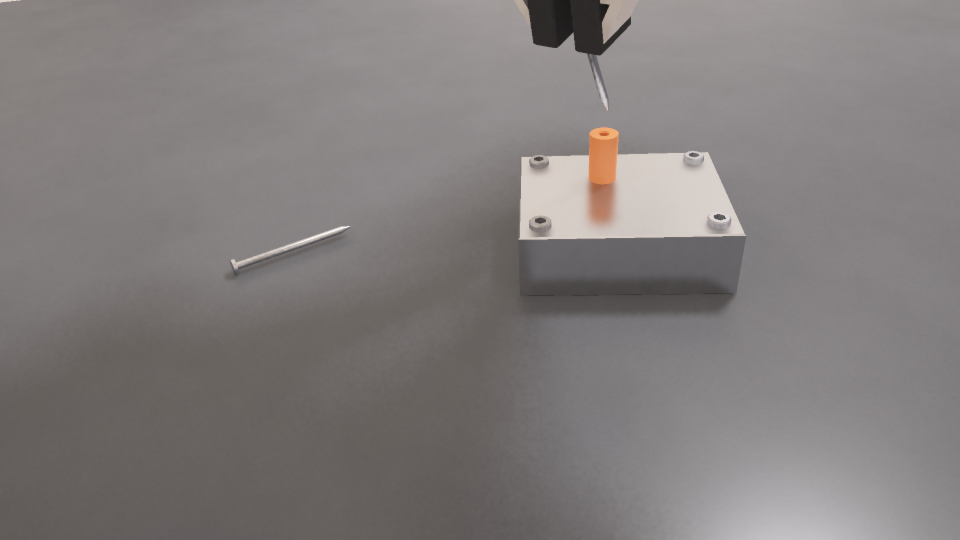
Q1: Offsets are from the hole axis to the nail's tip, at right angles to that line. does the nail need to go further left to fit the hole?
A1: yes
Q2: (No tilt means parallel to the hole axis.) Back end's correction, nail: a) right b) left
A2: a
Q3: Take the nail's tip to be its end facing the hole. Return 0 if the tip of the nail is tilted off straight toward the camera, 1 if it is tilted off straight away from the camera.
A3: 1
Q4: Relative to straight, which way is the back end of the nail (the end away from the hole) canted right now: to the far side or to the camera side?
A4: Camera side
